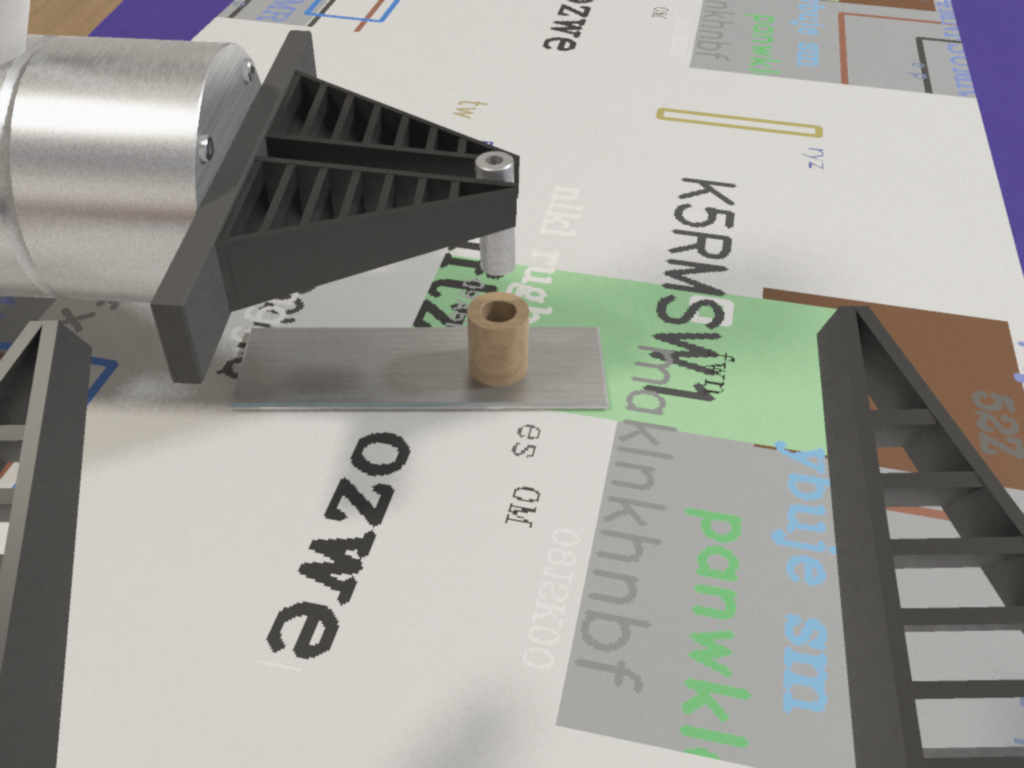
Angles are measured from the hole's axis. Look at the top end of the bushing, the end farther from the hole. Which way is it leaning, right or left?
Left
